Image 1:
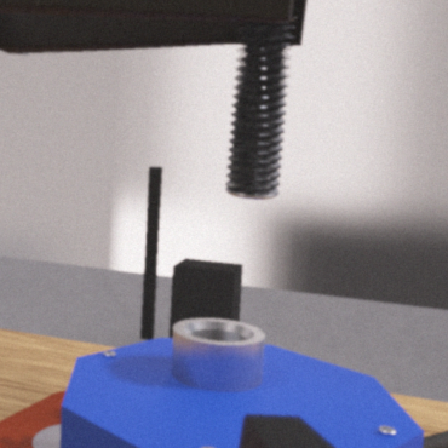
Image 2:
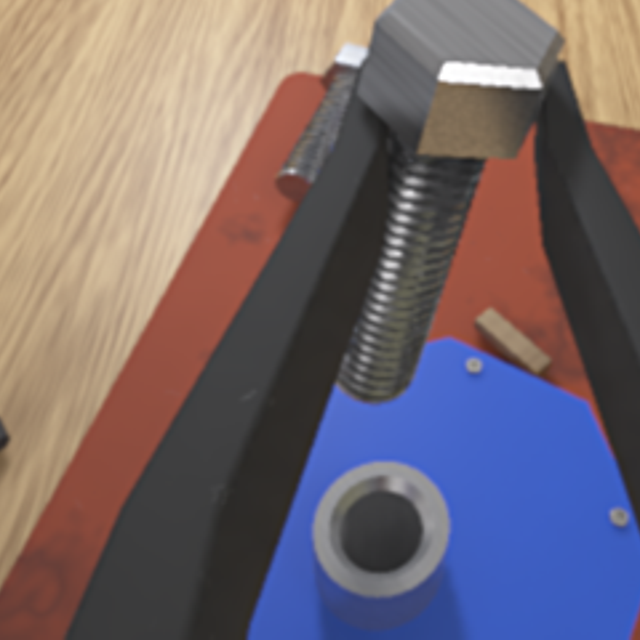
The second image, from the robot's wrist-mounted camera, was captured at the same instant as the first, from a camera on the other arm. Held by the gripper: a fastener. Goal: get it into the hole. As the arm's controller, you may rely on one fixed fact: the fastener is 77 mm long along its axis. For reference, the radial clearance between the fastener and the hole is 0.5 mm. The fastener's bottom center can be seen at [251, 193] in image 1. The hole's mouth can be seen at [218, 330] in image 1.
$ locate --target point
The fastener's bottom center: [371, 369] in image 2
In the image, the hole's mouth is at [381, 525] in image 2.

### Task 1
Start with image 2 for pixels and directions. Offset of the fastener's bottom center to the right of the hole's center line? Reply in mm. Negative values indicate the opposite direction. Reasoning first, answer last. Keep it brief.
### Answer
Bottom at [371, 369], hole at [381, 525]
Gap along the axis ≈ 41.7 mm
Pushed straight in, it lands at [366, 493]
Its miss has a component of 16.9 px to the left
Scale that way ≈ 4.96 px/mm
Offset = 16.9 / 4.96 = 3.4 mm
So: -3.4

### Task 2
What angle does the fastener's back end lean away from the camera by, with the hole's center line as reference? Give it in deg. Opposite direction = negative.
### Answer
2

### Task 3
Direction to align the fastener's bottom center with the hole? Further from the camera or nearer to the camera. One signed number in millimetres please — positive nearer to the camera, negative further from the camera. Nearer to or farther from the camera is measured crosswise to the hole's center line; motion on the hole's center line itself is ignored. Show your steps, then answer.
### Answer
Image 2: bottom at [371, 369], hole at [381, 525]
Image 1: bottom at [251, 193], hole at [218, 330]
Let g be the gap along the axis, d the offset away from image 2's camera, and s the offset to the right in image 2
s ≈ -3.4 mm
In image 2 it looks 25.1 mm out along the axis: 0.47 g + 0.88 d + 0.01 s = 25.1
In image 1 it looks 40.7 mm out along the axis: 0.96 g - 0.05 d - 0.27 s = 40.7
Solving: g = 41.8 mm, d = 6.3 mm
So: 6.3

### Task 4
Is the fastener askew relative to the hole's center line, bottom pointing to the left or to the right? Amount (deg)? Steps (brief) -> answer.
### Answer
Bottom at [371, 369]
50 mm back along its center line: [433, 164]
If it were straight, that would be at [380, 168]
The difference has a component of 53.0 px to the right
At about 6.49 px/mm, that's 53.0 / 6.49 = 8.2 mm
Its back end leans asin(8.2 / 50) = 9° that way, so its bottom points to the left
So: Left, 9 degrees
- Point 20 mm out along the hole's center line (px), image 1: [222, 265]
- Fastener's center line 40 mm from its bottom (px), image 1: [263, 53]
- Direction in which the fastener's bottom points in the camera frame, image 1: [-0.02, 0.96, 0.27]
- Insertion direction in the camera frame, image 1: [-0.04, 0.99, 0.11]
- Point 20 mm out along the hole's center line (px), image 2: [385, 469]
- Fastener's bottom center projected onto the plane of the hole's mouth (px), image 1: [242, 331]
